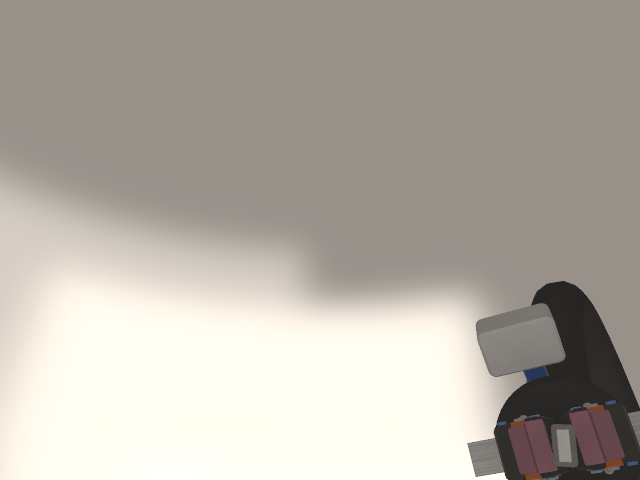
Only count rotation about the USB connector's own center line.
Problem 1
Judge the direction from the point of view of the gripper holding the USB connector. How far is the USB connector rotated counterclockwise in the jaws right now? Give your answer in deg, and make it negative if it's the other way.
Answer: 12
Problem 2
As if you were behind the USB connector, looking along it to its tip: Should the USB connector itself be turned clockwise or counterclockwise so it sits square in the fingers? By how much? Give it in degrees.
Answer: Clockwise, 12°
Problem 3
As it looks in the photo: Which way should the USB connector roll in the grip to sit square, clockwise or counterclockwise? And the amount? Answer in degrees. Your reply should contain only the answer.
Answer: Counterclockwise, 12°
